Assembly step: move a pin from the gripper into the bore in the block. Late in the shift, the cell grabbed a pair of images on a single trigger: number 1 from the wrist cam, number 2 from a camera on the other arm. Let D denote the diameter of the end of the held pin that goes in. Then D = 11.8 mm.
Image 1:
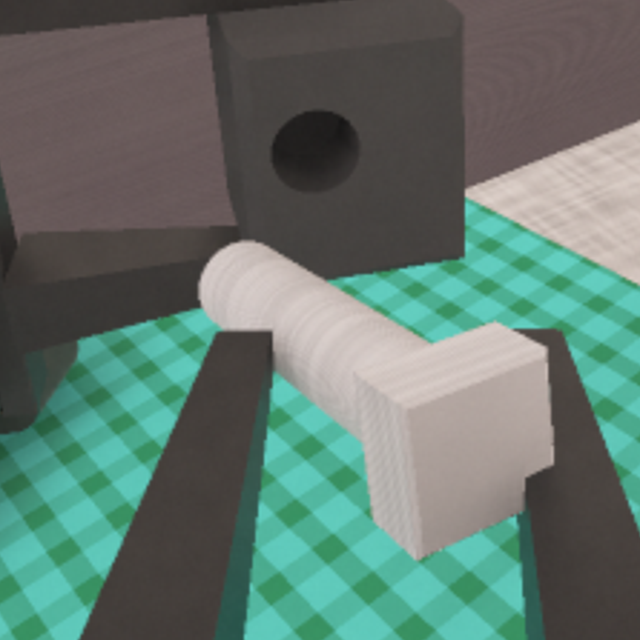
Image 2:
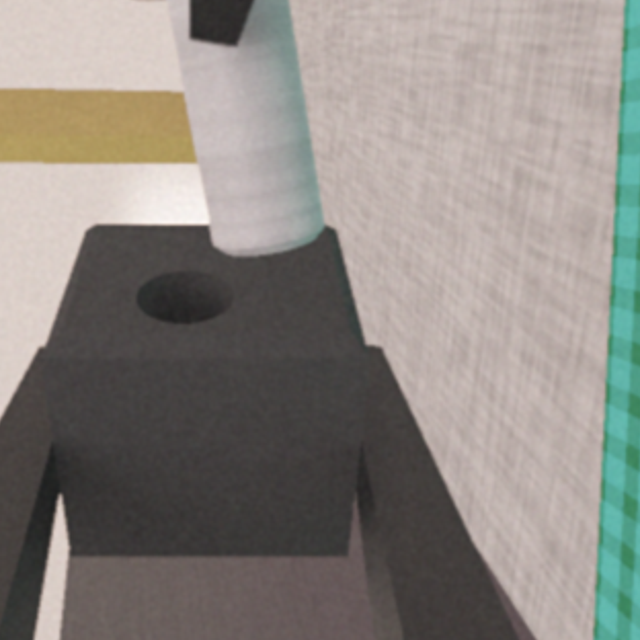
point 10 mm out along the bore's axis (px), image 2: [183, 227]

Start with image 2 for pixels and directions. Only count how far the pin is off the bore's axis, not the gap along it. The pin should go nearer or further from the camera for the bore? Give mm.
Further, 13.8 mm.

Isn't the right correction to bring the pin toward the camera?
No
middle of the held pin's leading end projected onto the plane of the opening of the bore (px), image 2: [266, 360]

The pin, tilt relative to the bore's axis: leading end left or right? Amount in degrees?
right, 10.2°

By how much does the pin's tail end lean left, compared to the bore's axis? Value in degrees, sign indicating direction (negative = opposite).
10.2
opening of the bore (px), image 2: [185, 295]
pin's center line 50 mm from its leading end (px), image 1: [451, 431]

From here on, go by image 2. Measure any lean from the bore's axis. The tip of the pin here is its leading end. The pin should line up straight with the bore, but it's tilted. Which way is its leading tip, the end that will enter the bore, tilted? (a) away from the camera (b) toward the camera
b

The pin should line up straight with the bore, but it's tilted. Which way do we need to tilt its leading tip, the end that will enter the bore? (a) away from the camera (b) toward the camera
a
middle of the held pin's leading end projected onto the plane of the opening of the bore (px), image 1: [226, 229]
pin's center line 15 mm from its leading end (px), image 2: [245, 98]
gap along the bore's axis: 15.4 mm
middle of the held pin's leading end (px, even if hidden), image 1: [240, 283]
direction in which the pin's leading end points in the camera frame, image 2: [0.18, 0.96, 0.21]
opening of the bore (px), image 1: [316, 152]
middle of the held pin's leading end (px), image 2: [270, 242]
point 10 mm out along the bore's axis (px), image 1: [330, 182]

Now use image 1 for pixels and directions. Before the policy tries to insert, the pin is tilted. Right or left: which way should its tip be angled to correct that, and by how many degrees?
Right, 18.3 degrees

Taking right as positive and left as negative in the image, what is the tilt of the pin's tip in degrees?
-18.3°
